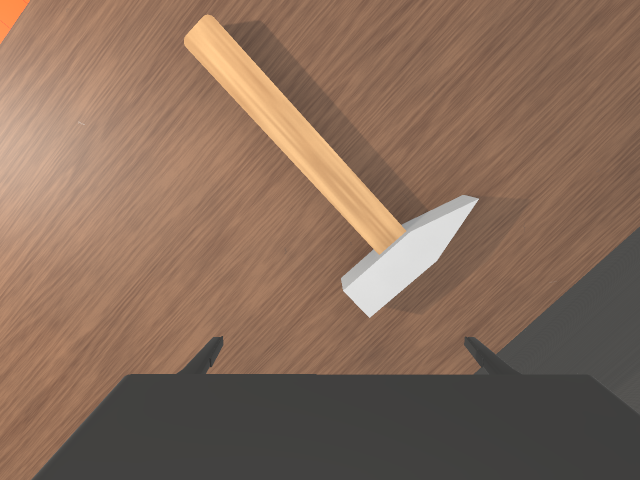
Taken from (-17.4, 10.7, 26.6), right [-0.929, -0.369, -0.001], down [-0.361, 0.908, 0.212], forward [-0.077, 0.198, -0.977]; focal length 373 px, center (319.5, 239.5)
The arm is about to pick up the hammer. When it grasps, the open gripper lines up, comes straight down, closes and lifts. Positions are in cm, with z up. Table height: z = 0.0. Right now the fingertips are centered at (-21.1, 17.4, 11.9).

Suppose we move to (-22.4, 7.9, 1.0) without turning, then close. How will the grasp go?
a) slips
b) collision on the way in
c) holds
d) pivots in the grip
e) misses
b
